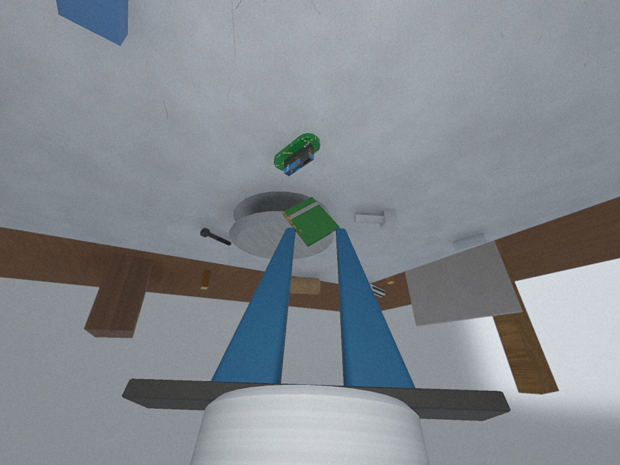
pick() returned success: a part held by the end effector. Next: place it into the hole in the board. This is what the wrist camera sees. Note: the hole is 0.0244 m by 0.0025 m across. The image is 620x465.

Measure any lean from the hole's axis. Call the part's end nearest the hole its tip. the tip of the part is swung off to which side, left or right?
left

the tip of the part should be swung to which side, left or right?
right

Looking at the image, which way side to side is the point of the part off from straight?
Left

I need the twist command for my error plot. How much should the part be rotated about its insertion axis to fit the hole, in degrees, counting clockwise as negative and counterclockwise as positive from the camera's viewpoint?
41°

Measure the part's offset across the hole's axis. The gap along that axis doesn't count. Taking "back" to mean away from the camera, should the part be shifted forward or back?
back

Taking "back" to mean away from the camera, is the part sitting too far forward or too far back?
too far forward

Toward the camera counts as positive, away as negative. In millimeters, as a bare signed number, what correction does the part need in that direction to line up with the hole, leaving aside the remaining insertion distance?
-3.7

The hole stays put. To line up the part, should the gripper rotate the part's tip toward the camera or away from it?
Rotate the tip 11° toward the camera.

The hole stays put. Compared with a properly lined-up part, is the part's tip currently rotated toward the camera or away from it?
The tip is rotated 11° away from the camera.

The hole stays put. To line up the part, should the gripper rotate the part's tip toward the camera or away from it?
Rotate the tip 11° toward the camera.
